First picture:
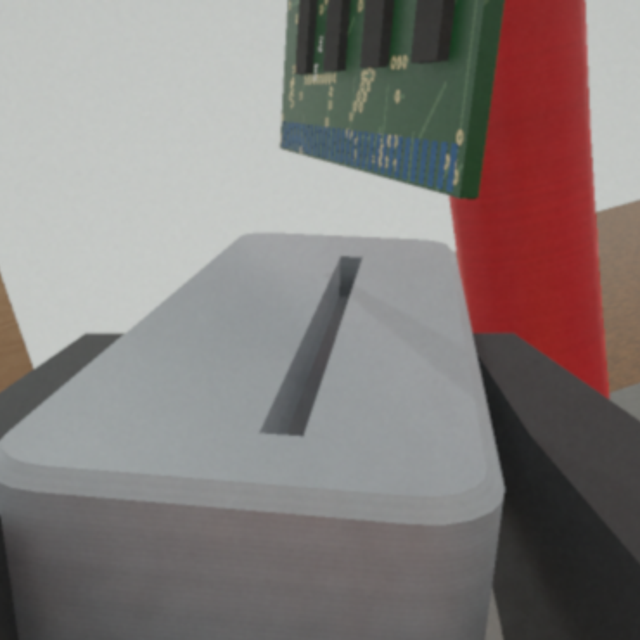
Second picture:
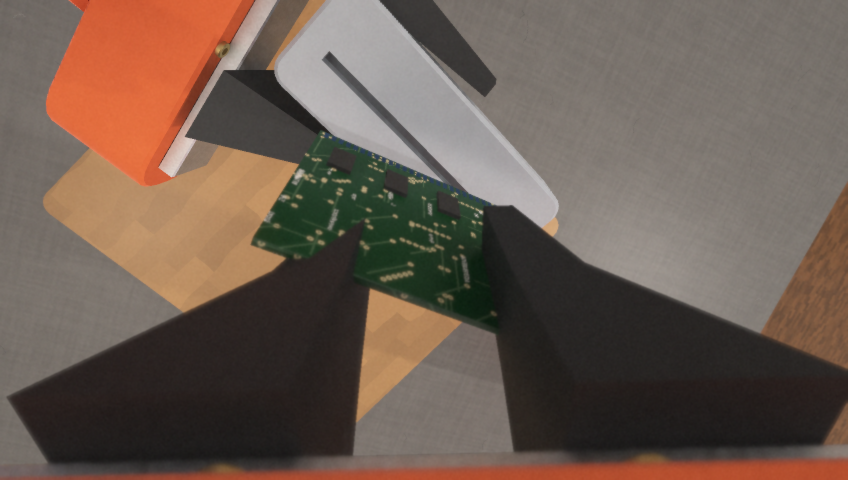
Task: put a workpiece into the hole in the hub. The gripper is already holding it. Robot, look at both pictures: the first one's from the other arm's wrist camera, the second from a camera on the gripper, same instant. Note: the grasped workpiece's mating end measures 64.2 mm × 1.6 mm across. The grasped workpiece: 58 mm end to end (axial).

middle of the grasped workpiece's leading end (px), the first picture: (347, 166)
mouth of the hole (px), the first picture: (328, 315)
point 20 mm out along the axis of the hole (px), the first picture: (335, 120)
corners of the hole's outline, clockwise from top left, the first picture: (340, 256), (362, 257), (303, 436), (258, 433)
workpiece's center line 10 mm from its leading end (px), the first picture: (355, 71)
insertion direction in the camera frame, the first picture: [-0.02, 0.93, 0.37]
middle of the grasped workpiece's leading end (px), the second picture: (430, 179)
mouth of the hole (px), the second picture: (409, 140)
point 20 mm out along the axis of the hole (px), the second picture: (407, 159)
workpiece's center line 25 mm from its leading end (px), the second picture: (432, 221)
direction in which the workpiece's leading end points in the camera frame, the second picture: [-0.01, -0.48, 0.88]
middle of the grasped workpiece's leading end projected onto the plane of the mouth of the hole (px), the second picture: (429, 163)
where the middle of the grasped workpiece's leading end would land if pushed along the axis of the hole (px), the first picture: (342, 294)
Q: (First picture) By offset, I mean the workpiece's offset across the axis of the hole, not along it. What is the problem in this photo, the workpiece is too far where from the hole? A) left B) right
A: B
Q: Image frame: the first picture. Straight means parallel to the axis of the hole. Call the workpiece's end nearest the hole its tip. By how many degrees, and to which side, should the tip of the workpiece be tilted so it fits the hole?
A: 2° to the right
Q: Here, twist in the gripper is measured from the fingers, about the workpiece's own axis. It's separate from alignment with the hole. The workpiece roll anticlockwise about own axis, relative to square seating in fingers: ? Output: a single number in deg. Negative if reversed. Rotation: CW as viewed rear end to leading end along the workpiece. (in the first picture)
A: -26
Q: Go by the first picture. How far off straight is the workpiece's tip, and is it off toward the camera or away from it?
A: 2°, toward the camera
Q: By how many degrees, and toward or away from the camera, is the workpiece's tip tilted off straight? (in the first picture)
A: 2 degrees, toward the camera.
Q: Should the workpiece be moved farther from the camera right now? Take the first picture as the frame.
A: No
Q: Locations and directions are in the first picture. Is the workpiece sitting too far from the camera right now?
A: Yes
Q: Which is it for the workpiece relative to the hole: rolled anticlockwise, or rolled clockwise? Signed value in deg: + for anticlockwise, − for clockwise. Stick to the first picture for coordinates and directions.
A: 21
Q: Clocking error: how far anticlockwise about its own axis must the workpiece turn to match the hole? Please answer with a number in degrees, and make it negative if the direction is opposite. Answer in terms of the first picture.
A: -21
